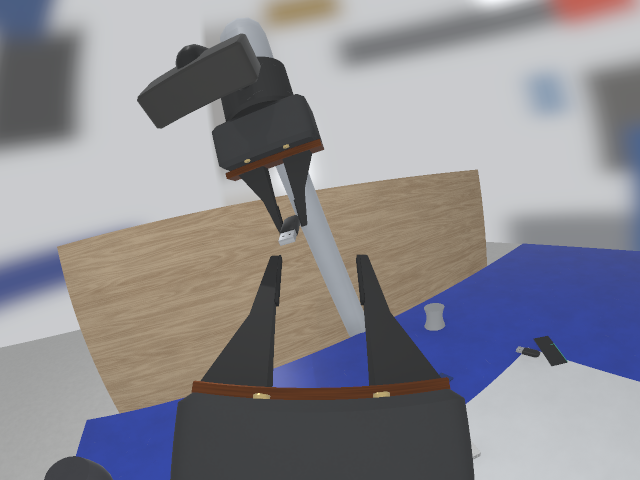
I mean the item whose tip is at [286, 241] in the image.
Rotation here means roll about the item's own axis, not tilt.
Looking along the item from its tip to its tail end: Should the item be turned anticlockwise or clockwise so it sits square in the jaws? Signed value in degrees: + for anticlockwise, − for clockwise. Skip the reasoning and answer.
0.0

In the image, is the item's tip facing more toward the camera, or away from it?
toward
